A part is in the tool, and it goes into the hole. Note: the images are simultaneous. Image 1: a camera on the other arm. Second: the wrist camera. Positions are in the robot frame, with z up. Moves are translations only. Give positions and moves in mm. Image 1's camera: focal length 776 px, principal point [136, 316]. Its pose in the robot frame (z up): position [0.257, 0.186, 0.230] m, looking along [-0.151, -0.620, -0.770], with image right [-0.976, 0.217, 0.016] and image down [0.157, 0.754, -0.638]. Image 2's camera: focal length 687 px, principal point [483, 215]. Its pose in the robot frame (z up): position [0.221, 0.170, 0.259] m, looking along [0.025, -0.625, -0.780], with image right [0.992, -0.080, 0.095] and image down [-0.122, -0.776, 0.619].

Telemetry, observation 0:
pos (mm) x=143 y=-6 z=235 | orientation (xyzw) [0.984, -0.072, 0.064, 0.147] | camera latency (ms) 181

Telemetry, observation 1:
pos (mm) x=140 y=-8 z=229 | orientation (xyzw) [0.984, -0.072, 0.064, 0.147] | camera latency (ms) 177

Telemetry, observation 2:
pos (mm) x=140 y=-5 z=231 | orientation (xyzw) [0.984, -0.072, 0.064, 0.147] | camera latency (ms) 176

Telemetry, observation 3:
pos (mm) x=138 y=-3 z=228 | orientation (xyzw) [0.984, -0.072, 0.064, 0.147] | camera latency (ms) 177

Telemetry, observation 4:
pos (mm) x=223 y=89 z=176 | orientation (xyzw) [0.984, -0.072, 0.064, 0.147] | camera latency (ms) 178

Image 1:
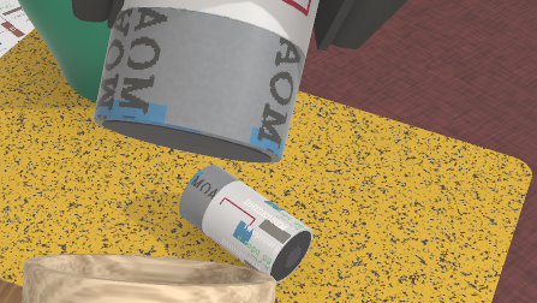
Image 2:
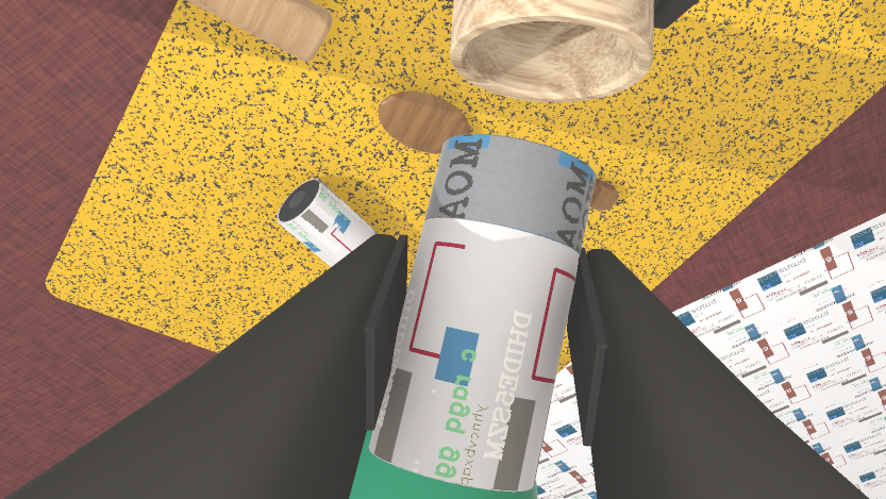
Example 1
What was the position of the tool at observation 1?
x=140 y=-8 z=229
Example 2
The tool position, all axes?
x=223 y=89 z=176
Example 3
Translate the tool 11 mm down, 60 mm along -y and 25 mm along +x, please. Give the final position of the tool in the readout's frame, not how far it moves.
x=248 y=29 z=165
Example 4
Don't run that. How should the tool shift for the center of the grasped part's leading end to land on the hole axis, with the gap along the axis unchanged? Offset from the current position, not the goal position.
x=4 y=0 z=1
